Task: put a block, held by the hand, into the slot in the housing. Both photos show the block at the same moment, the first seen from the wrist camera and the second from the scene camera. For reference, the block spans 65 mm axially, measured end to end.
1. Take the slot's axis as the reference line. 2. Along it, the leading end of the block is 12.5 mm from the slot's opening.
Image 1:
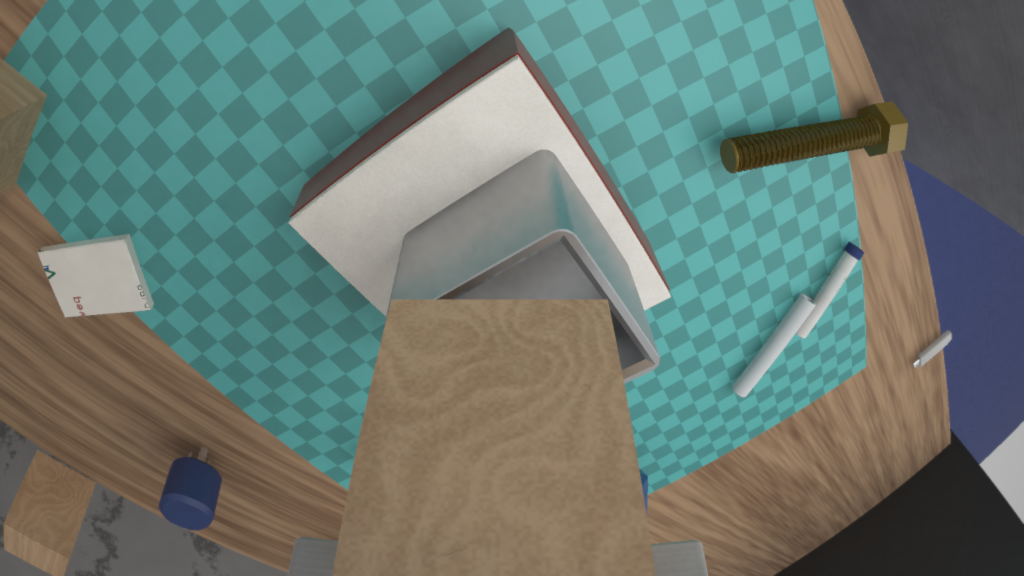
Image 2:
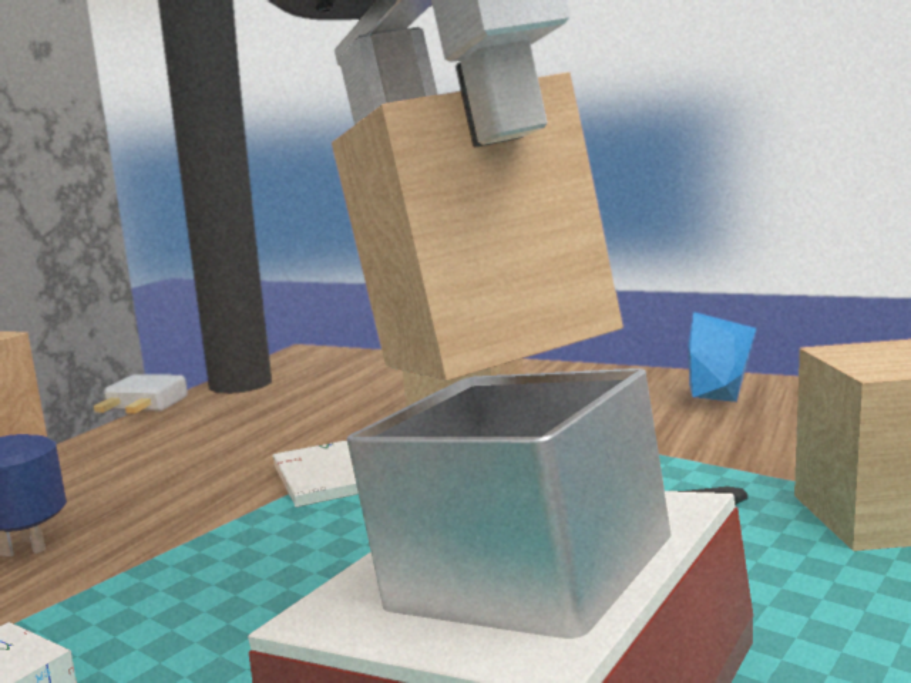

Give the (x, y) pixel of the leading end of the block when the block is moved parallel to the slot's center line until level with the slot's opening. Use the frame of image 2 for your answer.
(505, 393)
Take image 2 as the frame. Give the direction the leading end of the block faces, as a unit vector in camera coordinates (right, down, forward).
[0.22, 0.97, 0.13]
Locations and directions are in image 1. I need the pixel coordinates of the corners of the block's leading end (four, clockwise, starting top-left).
(391, 298), (607, 298), (586, 425), (418, 425)
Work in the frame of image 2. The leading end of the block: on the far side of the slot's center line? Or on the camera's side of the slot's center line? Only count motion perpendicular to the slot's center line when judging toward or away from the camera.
far side
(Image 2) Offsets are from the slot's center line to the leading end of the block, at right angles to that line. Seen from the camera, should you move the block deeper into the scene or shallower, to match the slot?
Shallower
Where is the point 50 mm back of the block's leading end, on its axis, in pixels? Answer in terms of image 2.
(456, 166)
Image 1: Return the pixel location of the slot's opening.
(528, 351)
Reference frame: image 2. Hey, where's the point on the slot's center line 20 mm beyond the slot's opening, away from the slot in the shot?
(485, 328)
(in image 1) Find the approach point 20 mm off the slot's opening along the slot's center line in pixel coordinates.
(532, 406)
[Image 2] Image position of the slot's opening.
(499, 402)
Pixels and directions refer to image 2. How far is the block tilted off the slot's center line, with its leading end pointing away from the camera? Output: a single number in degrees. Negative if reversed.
-2
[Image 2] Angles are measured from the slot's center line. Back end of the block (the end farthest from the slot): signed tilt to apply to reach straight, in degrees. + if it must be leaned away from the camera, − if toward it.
-2°
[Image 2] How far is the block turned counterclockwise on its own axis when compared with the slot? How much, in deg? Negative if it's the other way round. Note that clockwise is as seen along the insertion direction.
-34
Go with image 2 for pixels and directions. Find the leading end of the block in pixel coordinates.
(497, 348)
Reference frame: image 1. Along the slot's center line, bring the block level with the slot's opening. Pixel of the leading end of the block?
(499, 337)
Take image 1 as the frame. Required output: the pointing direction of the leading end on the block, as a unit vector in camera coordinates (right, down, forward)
[0.00, -0.64, 0.77]
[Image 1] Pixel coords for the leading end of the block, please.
(500, 371)
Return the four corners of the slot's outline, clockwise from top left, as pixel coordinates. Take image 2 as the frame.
(362, 434), (471, 379), (629, 372), (537, 434)
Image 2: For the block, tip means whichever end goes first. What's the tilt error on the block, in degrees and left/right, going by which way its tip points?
2° right
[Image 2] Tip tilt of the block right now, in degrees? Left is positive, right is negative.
-2°
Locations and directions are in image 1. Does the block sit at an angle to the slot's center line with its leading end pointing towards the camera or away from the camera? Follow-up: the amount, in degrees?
towards, 1 degree
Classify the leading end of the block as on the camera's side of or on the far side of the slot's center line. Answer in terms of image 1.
camera's side
